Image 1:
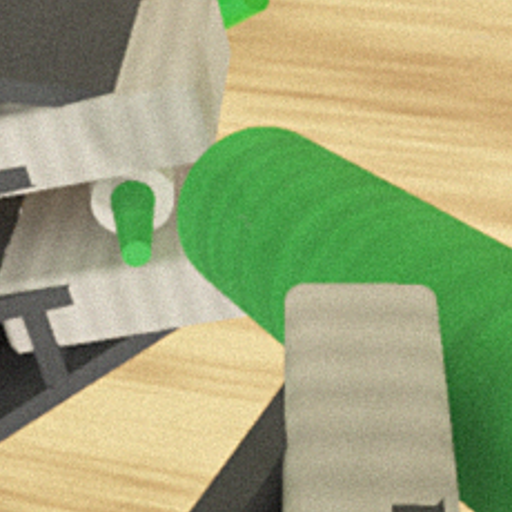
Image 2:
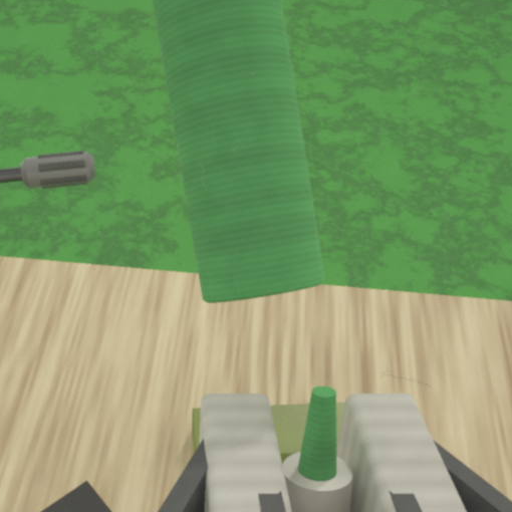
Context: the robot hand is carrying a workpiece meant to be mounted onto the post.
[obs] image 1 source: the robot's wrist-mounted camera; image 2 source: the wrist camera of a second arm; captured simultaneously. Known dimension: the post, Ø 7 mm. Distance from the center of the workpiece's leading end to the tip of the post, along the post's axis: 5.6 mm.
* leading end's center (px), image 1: (257, 209)
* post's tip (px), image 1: (136, 254)
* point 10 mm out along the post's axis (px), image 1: (141, 331)
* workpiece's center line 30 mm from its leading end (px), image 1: (466, 353)
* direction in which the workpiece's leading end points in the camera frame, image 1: [-0.37, -0.20, 0.91]
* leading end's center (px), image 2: (263, 292)
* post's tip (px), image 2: (324, 391)
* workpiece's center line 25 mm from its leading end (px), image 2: (220, 28)
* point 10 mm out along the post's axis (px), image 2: (333, 282)
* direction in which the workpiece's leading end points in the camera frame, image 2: [0.17, 0.98, 0.07]
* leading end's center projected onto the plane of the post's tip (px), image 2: (260, 345)
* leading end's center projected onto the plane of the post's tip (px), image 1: (249, 170)
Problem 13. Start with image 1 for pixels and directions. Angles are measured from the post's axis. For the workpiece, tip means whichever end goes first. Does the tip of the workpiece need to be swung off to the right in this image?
Yes.
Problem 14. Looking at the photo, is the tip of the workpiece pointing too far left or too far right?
It's pointing too far left.
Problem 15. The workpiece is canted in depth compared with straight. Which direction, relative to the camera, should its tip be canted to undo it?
Toward the camera
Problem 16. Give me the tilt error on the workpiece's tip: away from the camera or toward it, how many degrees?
Away from the camera, 12°
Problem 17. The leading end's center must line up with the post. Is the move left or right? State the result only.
left
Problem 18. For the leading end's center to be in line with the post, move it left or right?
left
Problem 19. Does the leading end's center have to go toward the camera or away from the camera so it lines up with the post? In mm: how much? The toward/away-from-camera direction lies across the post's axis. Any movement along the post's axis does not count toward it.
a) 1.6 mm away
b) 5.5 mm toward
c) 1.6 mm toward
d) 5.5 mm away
d
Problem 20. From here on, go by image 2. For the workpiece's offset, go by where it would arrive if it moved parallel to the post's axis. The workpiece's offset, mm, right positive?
-6.0 mm
